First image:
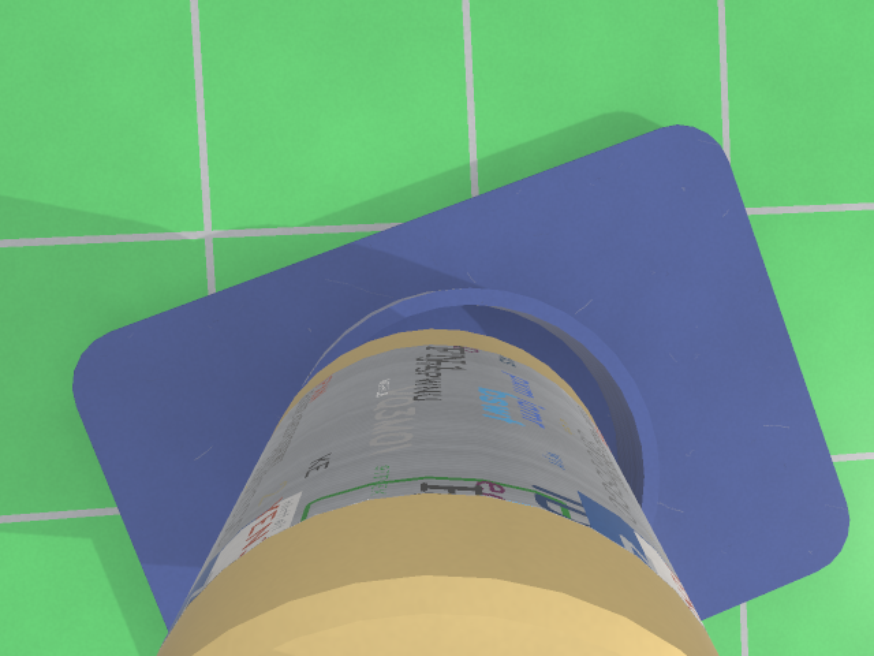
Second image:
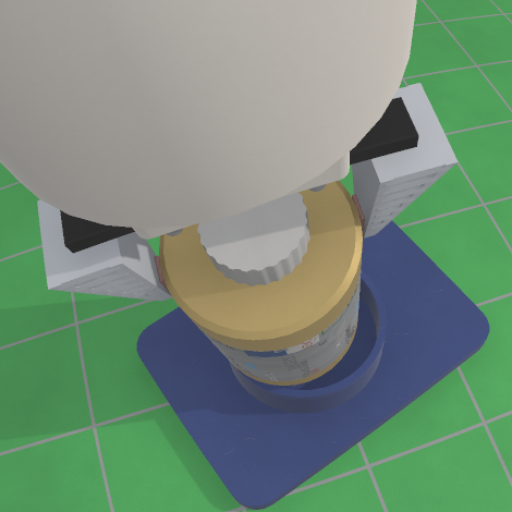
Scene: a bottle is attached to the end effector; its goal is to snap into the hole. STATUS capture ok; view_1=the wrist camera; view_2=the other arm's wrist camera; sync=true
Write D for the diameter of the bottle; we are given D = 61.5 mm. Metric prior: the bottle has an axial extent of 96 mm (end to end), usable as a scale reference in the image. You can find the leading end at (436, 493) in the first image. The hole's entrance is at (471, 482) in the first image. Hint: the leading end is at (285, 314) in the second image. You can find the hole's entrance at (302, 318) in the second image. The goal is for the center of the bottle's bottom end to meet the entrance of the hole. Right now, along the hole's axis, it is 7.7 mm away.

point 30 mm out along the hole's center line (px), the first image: (499, 524)
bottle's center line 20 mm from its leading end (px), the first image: (437, 547)
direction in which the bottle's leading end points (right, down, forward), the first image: [0.00, -0.23, 0.97]
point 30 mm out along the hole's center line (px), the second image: (300, 282)
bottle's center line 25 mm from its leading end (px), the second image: (279, 297)
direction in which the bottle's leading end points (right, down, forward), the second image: [0.01, 0.27, 0.96]
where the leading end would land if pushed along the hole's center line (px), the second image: (286, 323)
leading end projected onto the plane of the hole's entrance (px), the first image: (432, 484)
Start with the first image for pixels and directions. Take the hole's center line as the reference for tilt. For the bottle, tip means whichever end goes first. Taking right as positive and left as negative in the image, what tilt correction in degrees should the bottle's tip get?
-5.5°
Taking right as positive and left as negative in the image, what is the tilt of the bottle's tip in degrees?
5.5°
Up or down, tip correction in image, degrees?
Down 11.4°
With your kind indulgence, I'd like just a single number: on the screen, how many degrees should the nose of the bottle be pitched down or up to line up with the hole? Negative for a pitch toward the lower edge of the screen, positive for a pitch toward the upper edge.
-11.4°
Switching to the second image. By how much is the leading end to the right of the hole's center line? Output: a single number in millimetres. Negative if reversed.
-7
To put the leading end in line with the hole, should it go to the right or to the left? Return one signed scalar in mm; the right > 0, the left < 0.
7
